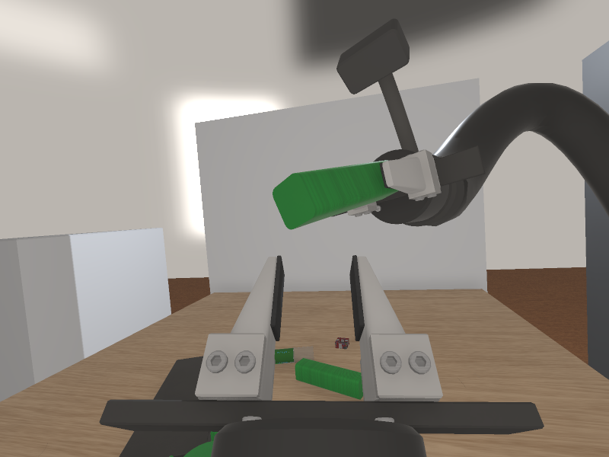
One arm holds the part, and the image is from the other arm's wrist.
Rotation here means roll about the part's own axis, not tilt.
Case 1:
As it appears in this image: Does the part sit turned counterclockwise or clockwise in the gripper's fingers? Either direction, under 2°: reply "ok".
counterclockwise
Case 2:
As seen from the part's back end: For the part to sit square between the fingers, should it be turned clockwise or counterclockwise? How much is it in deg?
counterclockwise, 10°
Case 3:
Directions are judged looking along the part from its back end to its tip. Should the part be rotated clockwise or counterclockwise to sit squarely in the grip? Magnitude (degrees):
counterclockwise, 10°
